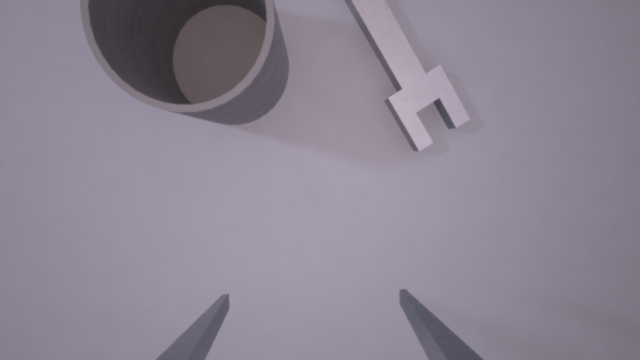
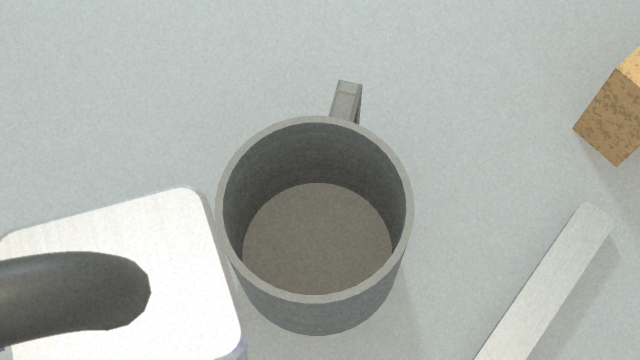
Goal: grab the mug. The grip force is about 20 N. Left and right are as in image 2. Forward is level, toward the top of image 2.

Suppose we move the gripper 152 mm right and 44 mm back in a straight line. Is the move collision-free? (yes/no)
yes
